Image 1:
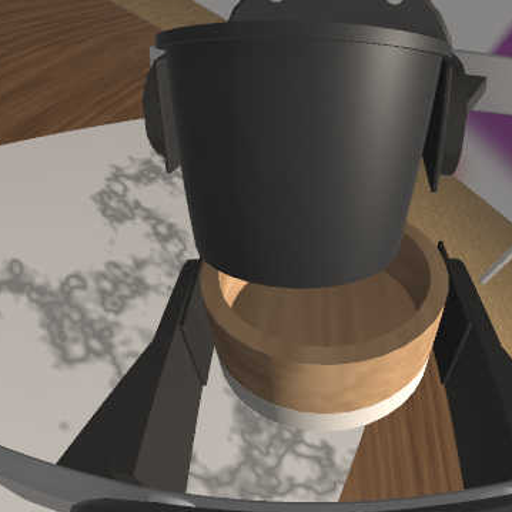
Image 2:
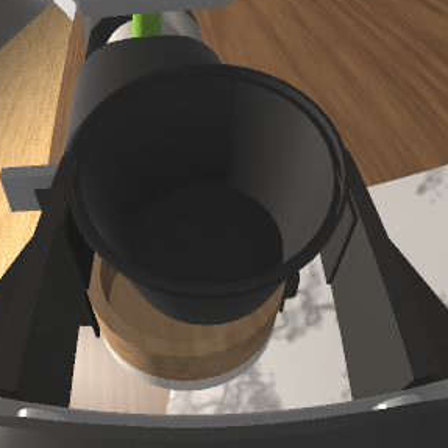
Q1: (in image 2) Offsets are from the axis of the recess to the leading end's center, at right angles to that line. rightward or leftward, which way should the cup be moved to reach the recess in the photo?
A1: leftward

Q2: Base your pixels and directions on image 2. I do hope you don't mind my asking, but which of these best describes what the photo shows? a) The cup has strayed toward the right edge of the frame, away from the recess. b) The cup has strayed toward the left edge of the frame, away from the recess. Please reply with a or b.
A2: a

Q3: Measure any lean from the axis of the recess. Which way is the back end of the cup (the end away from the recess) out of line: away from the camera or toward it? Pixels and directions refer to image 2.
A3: Toward it

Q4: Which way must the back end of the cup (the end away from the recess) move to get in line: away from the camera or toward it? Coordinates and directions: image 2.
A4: Away from the camera

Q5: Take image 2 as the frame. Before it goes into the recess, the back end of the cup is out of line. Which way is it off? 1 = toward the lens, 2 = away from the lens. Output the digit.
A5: 1
